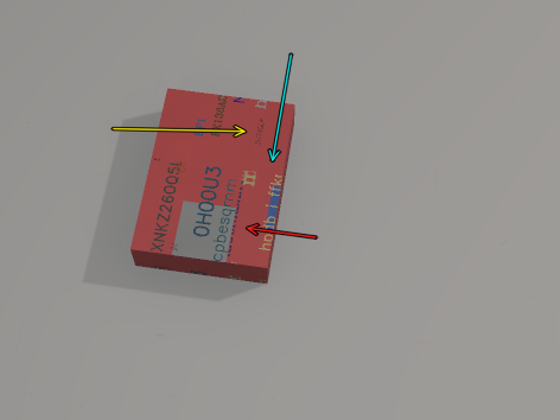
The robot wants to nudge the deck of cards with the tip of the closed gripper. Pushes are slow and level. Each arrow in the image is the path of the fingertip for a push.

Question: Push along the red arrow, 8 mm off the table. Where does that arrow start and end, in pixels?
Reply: From [315, 237] to [247, 228]

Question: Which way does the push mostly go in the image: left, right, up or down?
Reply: left

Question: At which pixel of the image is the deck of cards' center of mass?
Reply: [216, 183]

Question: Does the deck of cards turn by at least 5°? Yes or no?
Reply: Yes
